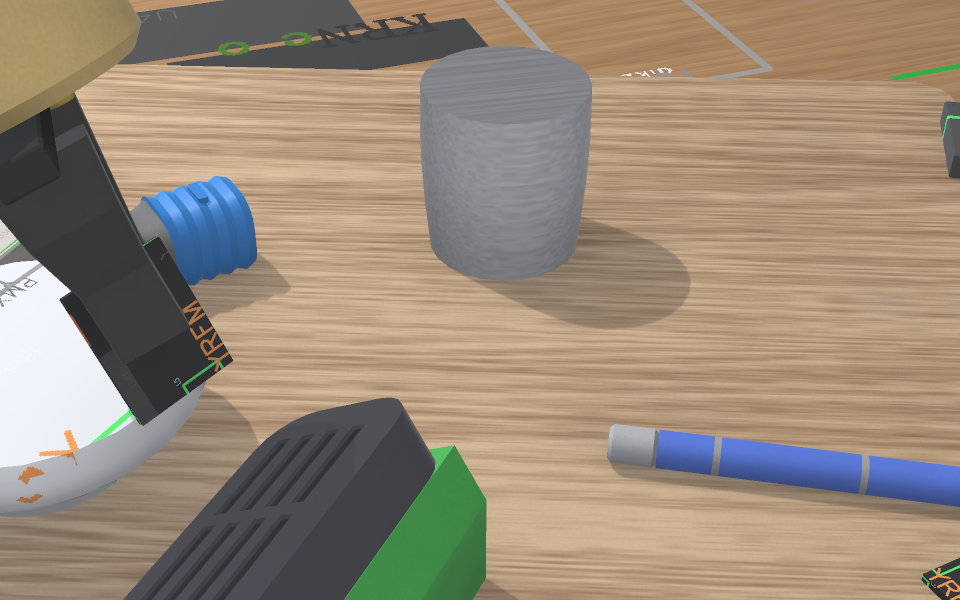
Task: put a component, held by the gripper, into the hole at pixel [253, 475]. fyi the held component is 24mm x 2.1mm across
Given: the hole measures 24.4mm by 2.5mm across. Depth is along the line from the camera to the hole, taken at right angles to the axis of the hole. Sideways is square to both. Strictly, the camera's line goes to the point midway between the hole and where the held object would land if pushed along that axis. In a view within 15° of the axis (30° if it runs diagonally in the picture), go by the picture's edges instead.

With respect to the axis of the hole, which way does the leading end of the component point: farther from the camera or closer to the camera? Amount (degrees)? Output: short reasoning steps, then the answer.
If it were straight, the component would be seen about 73° from end-on
It's seen about 71° from end-on
Its tail end leans 73 - 71 = 2° closer to the camera, so its leading end points farther from the camera
Final answer: 2 degrees farther
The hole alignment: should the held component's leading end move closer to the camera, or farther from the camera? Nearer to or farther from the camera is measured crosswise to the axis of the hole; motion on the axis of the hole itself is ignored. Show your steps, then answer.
Leading end at (187, 392), hole at (253, 475)
Gap along the axis ≈ 20.6 mm
Pushed straight in, it lands at (236, 468)
Its miss has a component of 15.2 px farther from the camera
Scale that way ≈ 1.64 px/mm
Offset = 15.2 / 1.64 = 9.3 mm
Final answer: closer
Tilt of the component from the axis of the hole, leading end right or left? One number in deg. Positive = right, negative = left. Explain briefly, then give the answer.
Leading end at (187, 392)
10 mm back along its center line: (163, 354)
If it were straight, that would be at (162, 354)
The difference has a component of 1.0 px right
At about 4.84 px/mm, that's 1.0 / 4.84 = 0.2 mm
Its tail end leans asin(0.2 / 10) = 1° that way, so its leading end points left
Final answer: -1
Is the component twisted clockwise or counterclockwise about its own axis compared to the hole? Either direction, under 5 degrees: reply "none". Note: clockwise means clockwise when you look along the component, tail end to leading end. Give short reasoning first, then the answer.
Across its leading end, its midline runs from (141, 425) to (231, 360)
Matched to the hole, that would run from (154, 426) to (218, 360)
So it's rolled about 25° clockwise
Final answer: clockwise
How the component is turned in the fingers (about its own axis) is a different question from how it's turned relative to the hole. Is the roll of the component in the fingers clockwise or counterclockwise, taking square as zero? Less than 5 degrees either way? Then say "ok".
counterclockwise
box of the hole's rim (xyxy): [217, 440, 287, 512]
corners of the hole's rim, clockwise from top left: (279, 441), (287, 440), (225, 511), (217, 512)
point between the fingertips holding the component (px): (150, 327)
